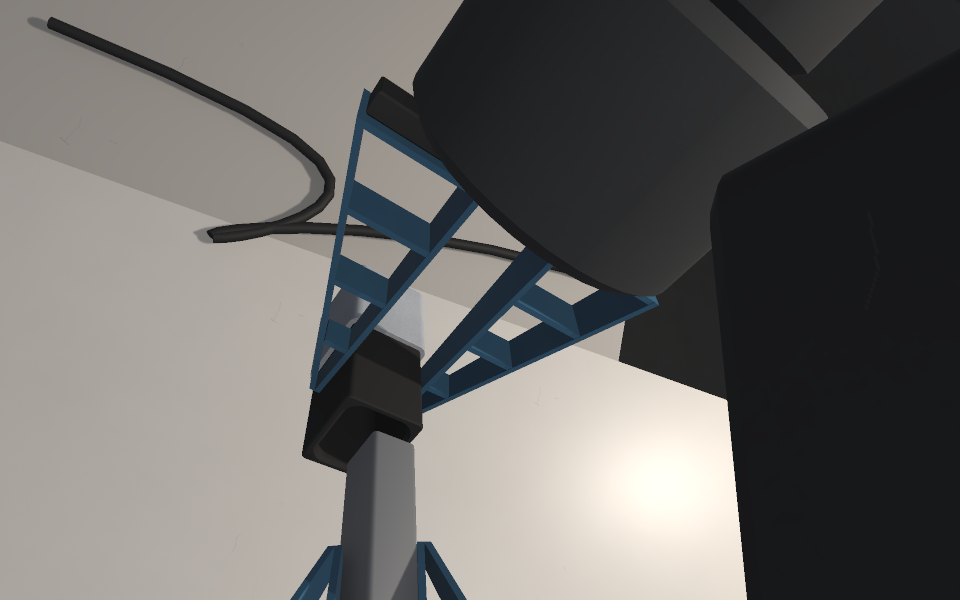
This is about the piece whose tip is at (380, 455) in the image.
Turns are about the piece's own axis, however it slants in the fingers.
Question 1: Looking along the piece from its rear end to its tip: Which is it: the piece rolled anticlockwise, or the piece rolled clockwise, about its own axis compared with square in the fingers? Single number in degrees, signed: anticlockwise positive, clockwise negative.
-31
